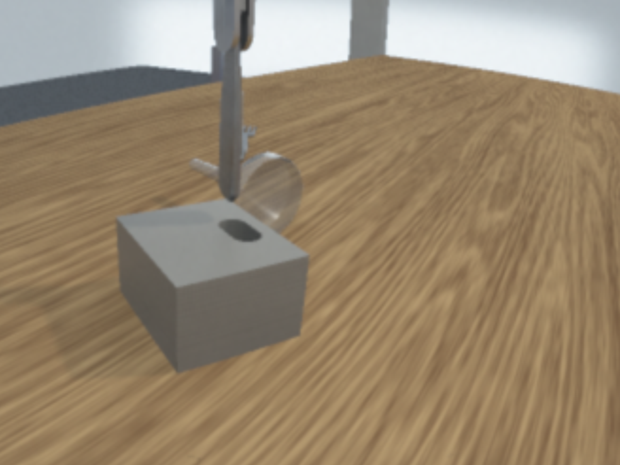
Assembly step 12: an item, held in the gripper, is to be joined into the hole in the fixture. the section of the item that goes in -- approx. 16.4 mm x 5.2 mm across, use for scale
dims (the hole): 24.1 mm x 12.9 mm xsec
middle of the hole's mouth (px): (239, 230)
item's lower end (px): (228, 198)
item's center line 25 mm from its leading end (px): (230, 143)
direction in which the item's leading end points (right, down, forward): [-0.01, 0.95, 0.31]
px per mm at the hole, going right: 2.4
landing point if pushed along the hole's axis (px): (228, 215)
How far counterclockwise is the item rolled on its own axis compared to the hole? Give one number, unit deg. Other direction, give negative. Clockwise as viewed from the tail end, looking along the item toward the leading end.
-6
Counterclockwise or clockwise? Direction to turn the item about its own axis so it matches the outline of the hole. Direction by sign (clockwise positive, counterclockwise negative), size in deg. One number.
-6
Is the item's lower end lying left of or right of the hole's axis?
left
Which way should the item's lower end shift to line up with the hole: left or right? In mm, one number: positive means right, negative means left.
5.3
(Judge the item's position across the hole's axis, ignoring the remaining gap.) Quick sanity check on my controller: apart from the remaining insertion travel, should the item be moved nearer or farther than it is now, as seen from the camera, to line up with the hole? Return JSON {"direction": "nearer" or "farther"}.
{"direction": "nearer"}
